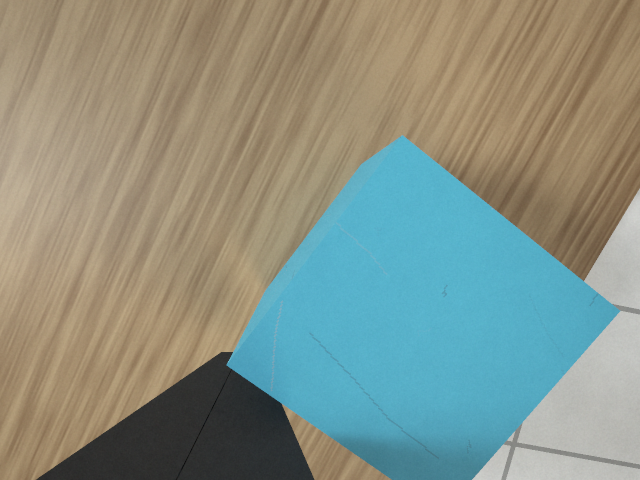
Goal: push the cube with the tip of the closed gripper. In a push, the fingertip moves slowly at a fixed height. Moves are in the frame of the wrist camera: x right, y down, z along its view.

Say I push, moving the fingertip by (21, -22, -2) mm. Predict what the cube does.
It slides, and turns clockwise by about 15° (seen from above).
